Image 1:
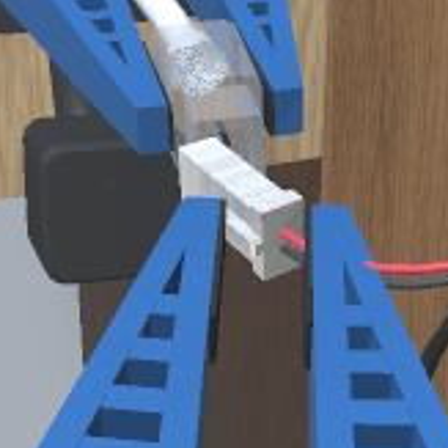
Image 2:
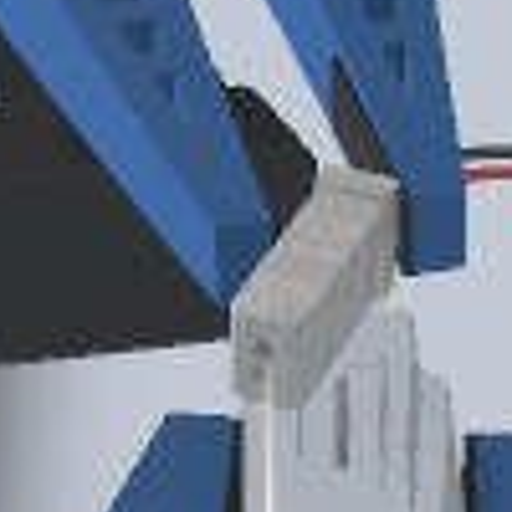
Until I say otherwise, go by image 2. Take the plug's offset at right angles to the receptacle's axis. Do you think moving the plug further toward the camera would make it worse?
No
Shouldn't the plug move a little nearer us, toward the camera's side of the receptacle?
Yes
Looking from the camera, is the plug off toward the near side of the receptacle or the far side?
Far side
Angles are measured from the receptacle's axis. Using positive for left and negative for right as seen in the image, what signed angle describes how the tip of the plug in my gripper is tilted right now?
22°
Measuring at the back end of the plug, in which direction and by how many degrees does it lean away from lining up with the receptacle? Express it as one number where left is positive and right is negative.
-22°
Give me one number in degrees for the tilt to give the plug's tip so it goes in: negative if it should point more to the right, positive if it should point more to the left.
-22°
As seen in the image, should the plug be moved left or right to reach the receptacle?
Right
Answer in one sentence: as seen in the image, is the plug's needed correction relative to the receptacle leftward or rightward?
Its needed correction is rightward.
